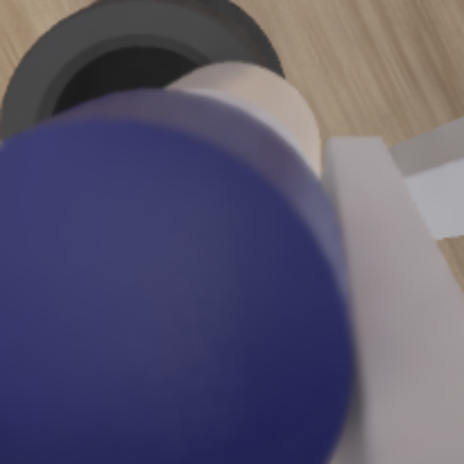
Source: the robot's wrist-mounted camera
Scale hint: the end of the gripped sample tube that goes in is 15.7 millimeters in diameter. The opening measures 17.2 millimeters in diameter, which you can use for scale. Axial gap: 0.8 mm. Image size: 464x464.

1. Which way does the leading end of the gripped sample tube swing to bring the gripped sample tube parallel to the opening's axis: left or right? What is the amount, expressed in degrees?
5.5 deg left

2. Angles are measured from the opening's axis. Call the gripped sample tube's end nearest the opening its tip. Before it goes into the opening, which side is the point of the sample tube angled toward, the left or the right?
It's angled toward the right.

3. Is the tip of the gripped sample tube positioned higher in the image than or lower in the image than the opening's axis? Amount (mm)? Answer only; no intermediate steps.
0.6 mm lower

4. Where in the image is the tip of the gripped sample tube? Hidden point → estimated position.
(234, 147)

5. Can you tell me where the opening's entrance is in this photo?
(140, 140)

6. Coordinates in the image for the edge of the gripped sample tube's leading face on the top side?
(233, 70)

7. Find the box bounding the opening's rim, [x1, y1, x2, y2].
[47, 47, 234, 232]

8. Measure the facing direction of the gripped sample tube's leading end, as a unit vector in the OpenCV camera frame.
[0.07, -0.06, 1.00]

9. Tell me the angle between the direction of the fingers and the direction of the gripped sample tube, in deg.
34.4

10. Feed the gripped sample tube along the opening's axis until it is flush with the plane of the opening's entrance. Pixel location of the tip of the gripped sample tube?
(234, 146)

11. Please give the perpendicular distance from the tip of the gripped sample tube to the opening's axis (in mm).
8.5
